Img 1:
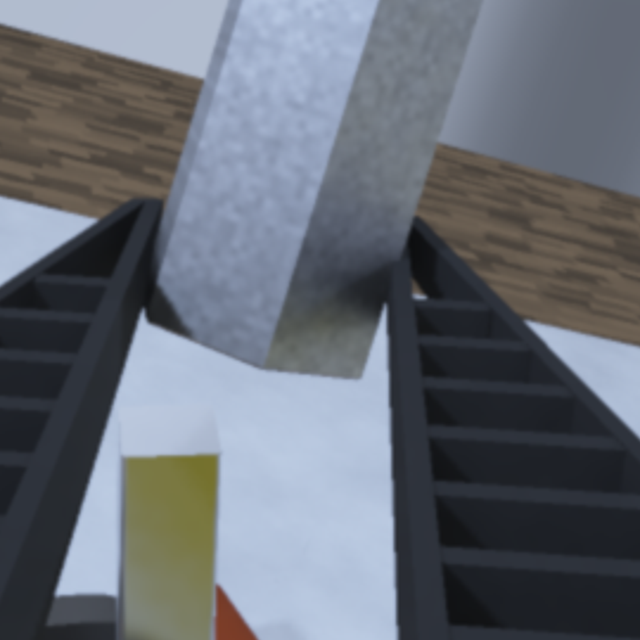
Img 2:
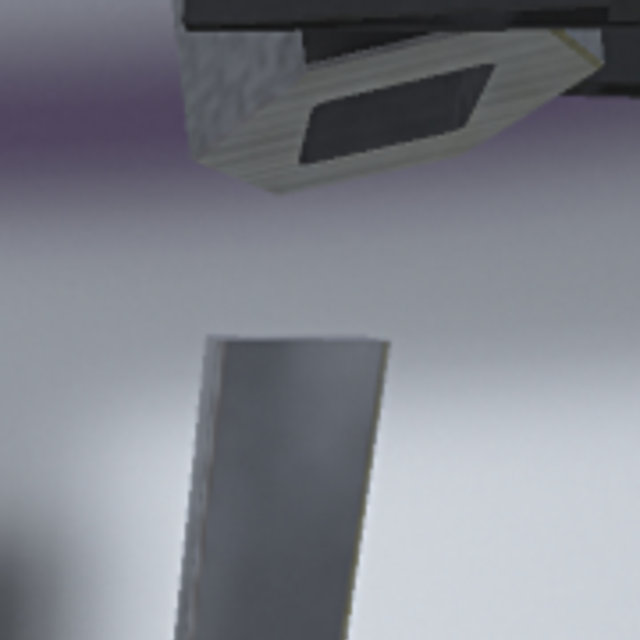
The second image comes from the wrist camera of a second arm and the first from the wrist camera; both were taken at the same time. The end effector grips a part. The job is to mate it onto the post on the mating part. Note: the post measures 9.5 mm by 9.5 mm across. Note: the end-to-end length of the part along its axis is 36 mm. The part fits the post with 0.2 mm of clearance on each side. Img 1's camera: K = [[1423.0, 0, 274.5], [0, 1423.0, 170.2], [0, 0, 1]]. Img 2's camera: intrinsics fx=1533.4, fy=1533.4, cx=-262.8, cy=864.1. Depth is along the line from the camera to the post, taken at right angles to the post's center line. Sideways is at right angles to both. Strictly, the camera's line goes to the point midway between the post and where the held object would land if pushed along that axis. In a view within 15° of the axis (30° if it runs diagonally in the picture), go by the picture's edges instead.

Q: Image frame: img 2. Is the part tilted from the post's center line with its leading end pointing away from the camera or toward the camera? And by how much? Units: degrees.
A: Toward, 15°
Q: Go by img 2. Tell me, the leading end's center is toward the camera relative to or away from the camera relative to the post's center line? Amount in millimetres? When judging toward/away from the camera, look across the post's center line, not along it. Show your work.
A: Img 2: leading end at x=391, y=117, post at x=293, y=337
Img 1: leading end at x=246, y=336, post at x=168, y=429
Let g be the gap along the axis, d the offset away from img 2's camera, and s the offset to the right in img 2
s ≈ 3.8 mm
In img 2 it looks 12.6 mm out along the axis: 1.0 g + 0.03 d = 12.6
In img 1 it looks 7.0 mm across the axis (right is positive): 1.0 d - 0.07 s = 7.0
Solving: g = 12.4 mm, d = 7.3 mm
Final answer: Away, 7.3 mm
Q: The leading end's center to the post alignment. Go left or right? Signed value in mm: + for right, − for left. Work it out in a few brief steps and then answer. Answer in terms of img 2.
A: Leading end at x=391, y=117, post at x=293, y=337
Gap along the axis ≈ 12.4 mm
Pushed straight on, it lands at x=360, y=335
Its miss has a component of 66.4 px right
Scale that way ≈ 17.37 px/mm
Offset = 66.4 / 17.37 = 3.8 mm
Final answer: -3.8
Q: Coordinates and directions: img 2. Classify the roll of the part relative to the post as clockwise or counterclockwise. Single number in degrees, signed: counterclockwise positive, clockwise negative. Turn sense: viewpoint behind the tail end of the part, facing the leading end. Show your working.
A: Across its leading end, its midline runs from x=203, y=160 to x=590, y=71
Matched to the post, that would run from x=203, y=158 to x=588, y=74
So it's rolled about 2° clockwise
Final answer: -2
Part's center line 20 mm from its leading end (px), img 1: x=311, y=128
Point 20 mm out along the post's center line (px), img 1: x=172, y=239
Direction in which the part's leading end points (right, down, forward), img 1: [-0.30, 0.95, 0.10]
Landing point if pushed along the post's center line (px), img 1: x=241, y=453
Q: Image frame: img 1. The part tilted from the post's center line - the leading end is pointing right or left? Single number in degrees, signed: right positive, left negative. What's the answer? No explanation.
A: -15
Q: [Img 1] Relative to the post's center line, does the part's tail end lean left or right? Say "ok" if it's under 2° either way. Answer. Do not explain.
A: Right
